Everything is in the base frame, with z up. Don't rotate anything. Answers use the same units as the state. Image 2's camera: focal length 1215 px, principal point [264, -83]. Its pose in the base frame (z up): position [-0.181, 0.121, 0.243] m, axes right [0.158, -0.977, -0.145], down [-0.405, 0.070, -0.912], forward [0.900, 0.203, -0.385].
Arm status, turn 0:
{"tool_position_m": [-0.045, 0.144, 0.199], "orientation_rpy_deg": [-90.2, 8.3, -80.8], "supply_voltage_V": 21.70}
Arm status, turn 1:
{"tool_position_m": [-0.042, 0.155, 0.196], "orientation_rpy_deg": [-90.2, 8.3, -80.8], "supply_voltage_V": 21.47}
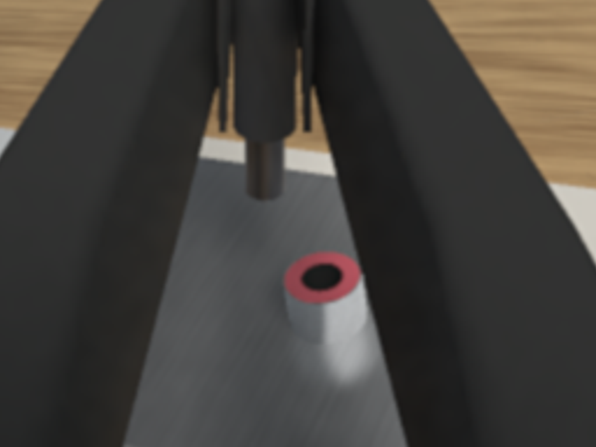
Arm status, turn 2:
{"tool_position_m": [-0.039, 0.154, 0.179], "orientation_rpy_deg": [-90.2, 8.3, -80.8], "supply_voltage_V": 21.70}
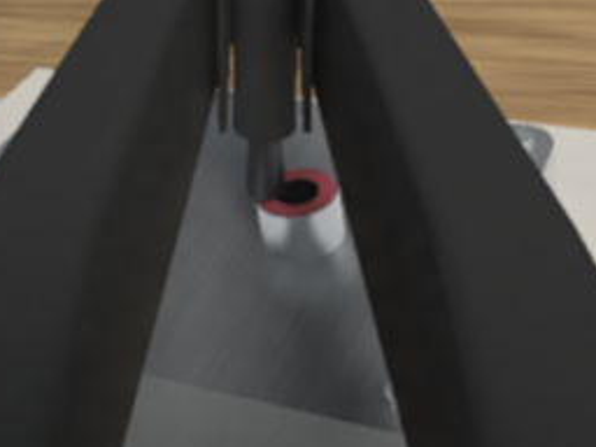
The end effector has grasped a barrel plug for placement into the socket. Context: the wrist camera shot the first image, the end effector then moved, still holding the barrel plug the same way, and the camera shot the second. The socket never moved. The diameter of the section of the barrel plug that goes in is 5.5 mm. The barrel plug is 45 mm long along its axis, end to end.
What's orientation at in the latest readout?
[-90.2, 8.3, -80.8]
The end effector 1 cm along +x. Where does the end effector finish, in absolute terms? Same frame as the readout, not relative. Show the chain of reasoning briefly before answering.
Now at [-0.039, 0.154, 0.179]
Move by [0.010, 0.000, 0.000]
x: -0.039 + 0.010 = -0.029
y: 0.154 + 0.000 = 0.154
z: 0.179 + 0.000 = 0.179
Final answer: [-0.029, 0.154, 0.179]
